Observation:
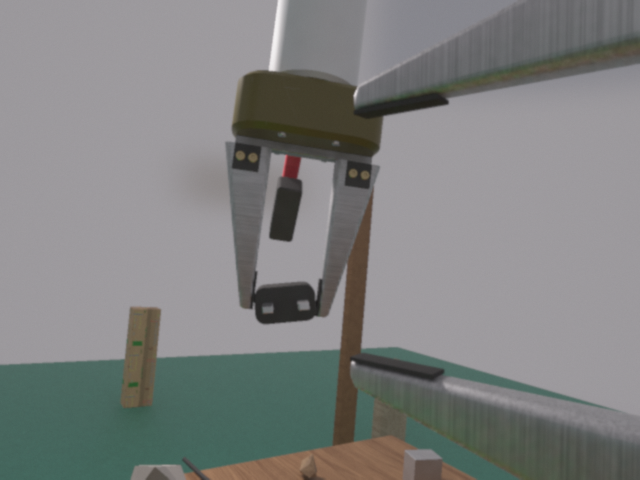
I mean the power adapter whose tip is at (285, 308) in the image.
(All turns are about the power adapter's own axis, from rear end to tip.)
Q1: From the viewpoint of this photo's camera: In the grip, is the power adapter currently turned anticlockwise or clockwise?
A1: Anticlockwise
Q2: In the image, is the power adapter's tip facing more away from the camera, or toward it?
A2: Toward
